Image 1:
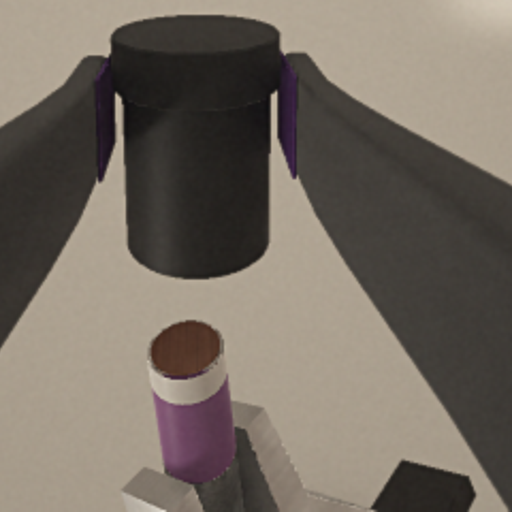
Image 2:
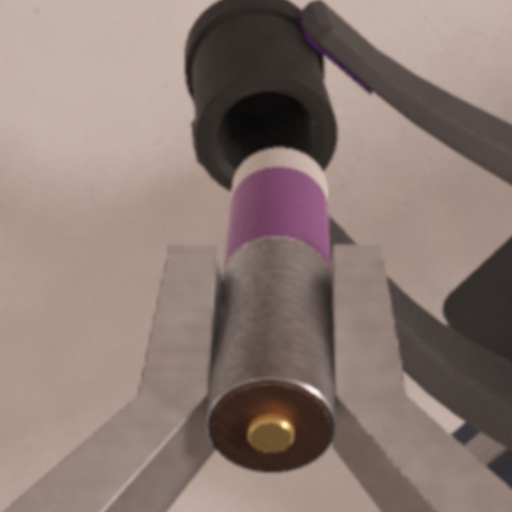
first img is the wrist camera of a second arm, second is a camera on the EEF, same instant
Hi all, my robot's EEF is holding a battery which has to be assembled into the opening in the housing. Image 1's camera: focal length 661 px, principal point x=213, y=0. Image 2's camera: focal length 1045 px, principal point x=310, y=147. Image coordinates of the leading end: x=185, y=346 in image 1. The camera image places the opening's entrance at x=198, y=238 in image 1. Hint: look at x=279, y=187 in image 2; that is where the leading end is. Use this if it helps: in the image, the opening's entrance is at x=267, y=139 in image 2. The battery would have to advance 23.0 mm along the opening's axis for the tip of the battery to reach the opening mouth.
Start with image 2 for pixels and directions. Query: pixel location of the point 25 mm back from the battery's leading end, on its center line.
x=276, y=289

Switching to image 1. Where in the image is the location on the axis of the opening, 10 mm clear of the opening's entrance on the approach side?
x=199, y=290

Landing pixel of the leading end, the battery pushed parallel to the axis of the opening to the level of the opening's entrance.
x=183, y=231

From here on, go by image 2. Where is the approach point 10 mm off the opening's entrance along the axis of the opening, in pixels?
x=272, y=167

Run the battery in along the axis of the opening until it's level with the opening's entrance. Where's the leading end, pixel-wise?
x=267, y=119

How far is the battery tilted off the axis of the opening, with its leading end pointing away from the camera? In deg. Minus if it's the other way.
-0.5

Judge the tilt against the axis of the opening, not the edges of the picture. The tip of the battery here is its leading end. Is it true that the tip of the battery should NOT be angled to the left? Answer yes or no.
no

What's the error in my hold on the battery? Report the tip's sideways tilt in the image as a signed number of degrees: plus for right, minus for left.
6.6°

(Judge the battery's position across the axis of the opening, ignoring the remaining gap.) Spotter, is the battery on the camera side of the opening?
Yes

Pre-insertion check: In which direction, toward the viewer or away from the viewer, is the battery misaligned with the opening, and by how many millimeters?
Toward the viewer, 3.7 mm

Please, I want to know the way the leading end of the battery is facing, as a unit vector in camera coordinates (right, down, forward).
[-0.01, -0.49, 0.87]

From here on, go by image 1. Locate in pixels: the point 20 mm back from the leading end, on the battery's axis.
x=197, y=434

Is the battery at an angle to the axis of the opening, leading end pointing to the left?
Yes

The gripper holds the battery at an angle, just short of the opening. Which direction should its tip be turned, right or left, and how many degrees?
Right, 5.6 degrees

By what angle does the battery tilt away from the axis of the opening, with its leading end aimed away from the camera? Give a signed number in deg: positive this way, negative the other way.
-3.6
